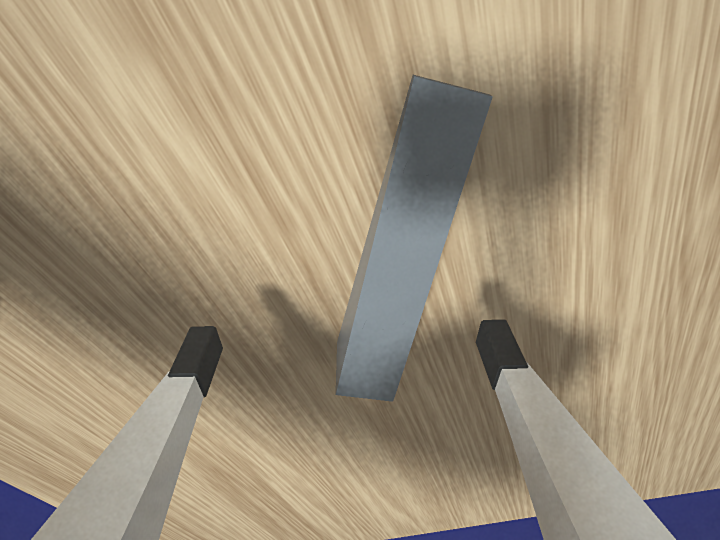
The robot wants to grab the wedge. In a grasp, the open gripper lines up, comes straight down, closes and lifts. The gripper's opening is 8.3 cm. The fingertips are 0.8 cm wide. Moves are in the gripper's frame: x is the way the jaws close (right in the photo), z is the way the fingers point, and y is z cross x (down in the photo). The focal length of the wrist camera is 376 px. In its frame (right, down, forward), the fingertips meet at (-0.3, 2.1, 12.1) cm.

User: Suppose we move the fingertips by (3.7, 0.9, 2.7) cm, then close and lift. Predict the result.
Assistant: It's held firmly, and lifts cleanly.
